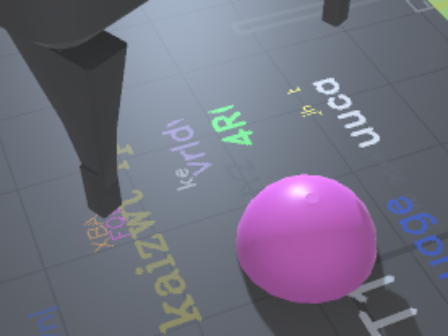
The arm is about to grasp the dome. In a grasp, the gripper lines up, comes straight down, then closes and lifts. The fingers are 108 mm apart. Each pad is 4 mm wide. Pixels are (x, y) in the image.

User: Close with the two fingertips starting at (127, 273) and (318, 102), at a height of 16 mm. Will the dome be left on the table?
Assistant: Yes
